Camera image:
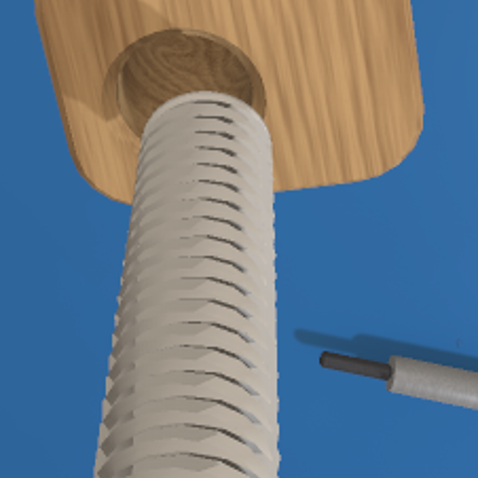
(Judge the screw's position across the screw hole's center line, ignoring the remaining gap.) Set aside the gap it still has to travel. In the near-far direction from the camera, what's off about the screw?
It's too far from the camera.
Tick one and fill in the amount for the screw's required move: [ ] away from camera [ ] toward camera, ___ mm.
Toward camera, 3.1 mm
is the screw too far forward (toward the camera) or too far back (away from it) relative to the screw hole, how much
too far back, 3.1 mm
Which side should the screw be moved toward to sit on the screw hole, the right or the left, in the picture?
left
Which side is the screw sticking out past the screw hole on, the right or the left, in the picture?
right
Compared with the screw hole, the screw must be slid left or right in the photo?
Left
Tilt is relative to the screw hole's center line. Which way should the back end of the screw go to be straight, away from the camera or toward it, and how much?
Toward the camera, 4 degrees.
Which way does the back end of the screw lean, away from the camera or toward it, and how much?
Away from the camera, 4 degrees.
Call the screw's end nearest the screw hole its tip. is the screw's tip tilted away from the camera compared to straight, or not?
no
